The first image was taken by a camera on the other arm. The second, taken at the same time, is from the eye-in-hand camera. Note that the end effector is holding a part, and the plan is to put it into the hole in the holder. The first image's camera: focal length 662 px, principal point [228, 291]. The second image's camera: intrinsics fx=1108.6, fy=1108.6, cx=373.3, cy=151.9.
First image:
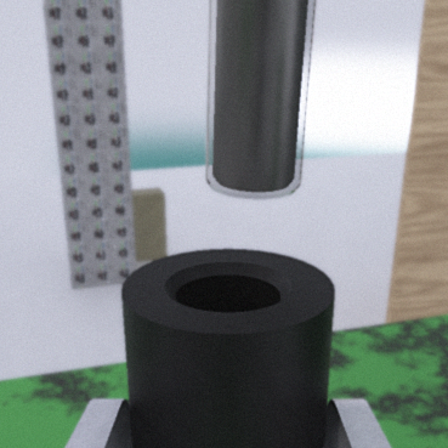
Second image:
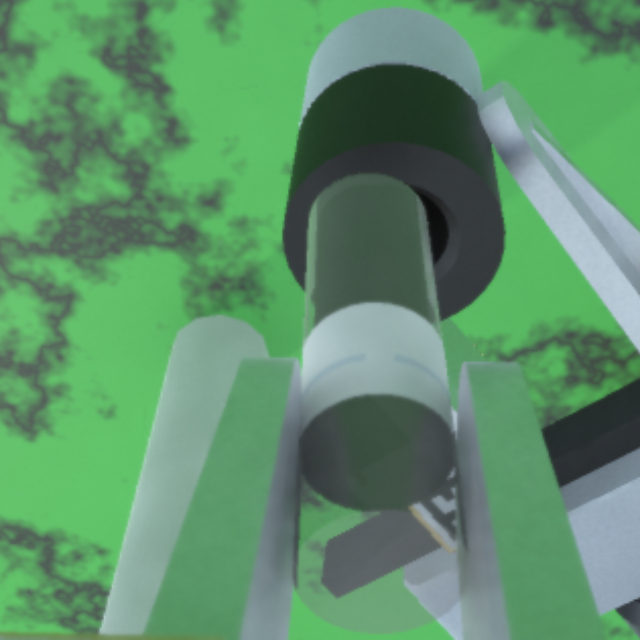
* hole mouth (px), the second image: [393, 240]
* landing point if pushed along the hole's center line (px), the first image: [251, 258]
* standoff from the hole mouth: 12.1 mm

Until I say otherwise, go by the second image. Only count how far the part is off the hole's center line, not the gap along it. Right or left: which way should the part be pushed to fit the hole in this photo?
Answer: It should be pushed to the right.

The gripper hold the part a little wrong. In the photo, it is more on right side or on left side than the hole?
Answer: Left side
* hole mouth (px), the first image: [228, 285]
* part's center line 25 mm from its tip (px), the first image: [261, 13]
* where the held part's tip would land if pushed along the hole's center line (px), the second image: [369, 172]
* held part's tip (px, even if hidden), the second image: [367, 220]

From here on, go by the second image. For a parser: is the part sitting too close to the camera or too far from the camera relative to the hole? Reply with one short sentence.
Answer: It is too close to the camera.

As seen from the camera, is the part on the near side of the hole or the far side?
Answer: near

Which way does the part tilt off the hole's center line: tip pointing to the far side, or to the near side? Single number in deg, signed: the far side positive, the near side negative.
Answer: 0
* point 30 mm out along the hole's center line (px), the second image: [393, 381]
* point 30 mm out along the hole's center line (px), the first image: [228, 73]
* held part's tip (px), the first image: [252, 186]

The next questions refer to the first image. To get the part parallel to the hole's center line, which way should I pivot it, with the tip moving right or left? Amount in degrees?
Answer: right, 2 degrees

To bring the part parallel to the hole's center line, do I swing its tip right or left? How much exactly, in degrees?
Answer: right, 2 degrees

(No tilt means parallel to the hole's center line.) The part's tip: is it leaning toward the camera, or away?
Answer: away
